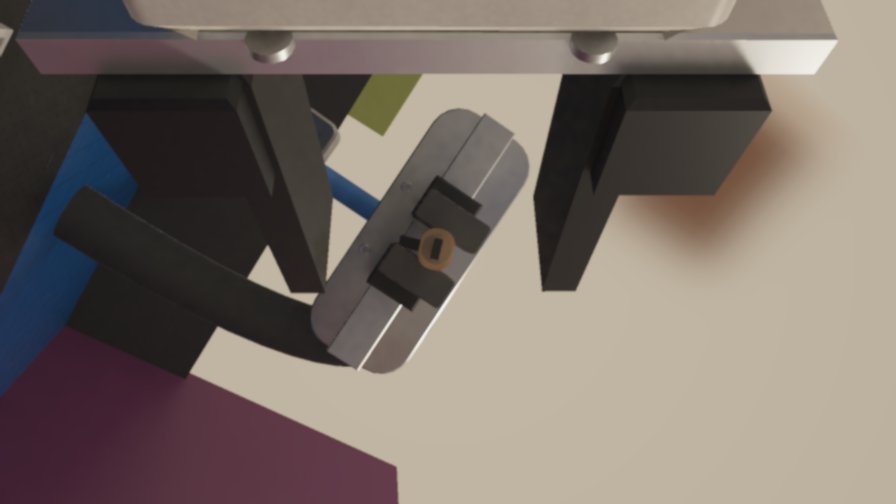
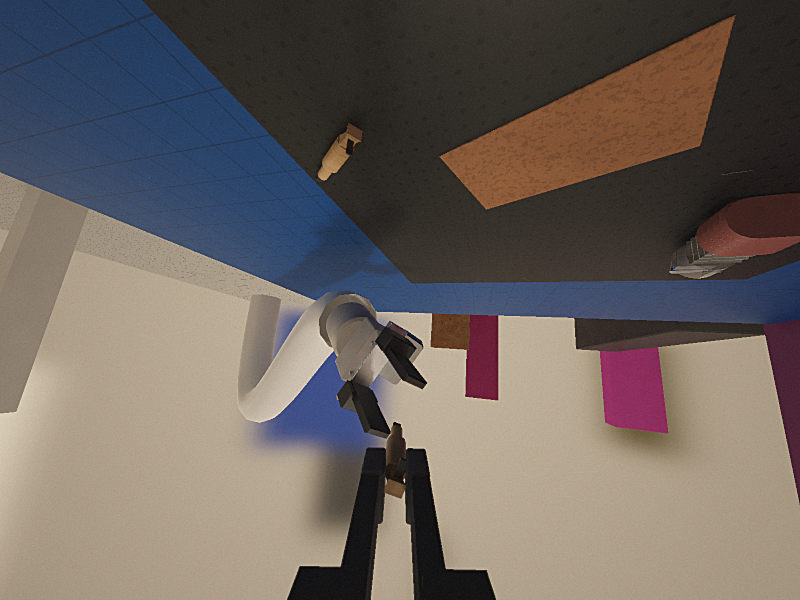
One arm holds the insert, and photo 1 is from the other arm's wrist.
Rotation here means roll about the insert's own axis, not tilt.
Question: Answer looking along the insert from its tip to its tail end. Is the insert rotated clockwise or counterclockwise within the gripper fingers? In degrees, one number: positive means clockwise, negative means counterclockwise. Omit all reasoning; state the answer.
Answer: -20
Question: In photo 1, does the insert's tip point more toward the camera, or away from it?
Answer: Toward
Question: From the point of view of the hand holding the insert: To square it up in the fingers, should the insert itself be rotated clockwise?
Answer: No
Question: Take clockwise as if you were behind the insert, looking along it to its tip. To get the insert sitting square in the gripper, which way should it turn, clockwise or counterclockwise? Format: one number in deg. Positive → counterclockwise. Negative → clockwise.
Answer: 20
